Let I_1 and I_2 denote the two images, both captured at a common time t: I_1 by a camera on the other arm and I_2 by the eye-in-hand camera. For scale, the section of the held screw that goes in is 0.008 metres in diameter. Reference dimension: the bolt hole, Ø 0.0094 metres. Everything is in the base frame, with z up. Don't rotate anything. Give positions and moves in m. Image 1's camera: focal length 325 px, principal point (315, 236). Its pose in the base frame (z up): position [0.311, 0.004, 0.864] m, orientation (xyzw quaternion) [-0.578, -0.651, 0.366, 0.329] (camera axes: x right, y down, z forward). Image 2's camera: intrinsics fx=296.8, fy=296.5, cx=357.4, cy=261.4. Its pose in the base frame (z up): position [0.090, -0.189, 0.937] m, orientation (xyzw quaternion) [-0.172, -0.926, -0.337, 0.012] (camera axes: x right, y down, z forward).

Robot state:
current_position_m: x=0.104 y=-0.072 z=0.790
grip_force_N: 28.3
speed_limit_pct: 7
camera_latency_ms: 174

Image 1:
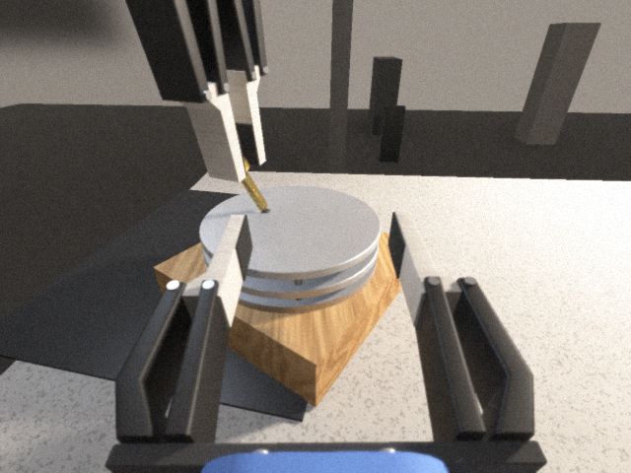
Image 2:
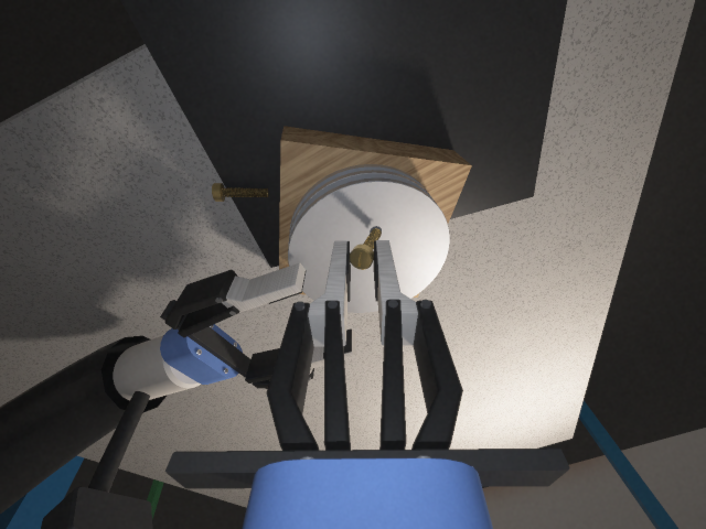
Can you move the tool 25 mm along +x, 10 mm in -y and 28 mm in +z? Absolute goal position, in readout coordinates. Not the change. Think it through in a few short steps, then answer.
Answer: Now at x=0.104 y=-0.072 z=0.790
Move by x=0.025 y=-0.010 z=0.028
x: 0.104 + 0.025 = 0.129
y: -0.072 - 0.010 = -0.082
z: 0.790 + 0.028 = 0.818
=> x=0.129 y=-0.082 z=0.818

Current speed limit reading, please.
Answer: 7%

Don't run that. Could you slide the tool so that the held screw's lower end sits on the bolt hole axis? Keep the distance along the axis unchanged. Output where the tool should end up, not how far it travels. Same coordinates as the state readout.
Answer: x=0.104 y=-0.071 z=0.790
